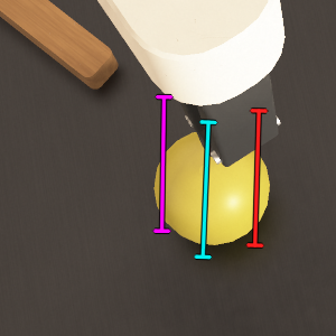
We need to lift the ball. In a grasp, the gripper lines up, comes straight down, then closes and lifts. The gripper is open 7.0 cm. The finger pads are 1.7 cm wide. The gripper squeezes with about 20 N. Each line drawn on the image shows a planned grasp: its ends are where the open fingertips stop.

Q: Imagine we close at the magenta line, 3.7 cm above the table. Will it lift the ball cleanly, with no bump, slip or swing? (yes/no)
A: no
